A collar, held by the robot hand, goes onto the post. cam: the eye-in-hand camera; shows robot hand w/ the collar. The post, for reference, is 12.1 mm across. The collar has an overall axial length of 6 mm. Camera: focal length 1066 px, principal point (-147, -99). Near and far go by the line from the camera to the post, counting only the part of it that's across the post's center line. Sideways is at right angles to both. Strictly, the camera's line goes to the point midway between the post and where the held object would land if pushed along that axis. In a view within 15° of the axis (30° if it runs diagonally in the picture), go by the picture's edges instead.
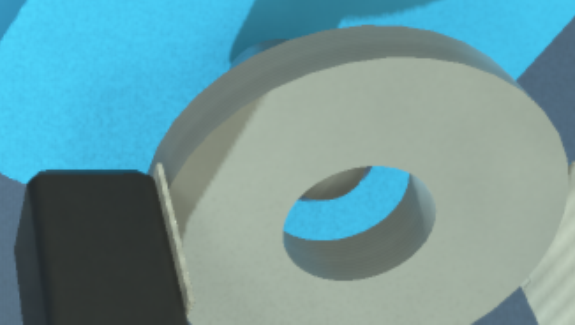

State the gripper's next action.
It's lined up and straight, so slide it straight on.
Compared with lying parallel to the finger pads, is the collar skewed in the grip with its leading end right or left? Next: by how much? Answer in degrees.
0°
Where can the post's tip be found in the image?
(329, 173)
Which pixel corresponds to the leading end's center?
(335, 186)
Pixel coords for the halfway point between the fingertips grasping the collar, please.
(340, 206)
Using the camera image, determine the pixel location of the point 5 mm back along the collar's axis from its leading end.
(353, 216)
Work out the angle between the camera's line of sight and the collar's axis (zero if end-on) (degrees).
46°
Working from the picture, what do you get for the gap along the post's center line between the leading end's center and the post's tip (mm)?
1.3 mm
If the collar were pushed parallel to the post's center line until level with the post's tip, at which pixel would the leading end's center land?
(331, 178)
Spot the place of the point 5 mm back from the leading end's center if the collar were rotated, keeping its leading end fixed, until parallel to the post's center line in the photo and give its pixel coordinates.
(353, 216)
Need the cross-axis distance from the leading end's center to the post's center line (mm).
0.8 mm
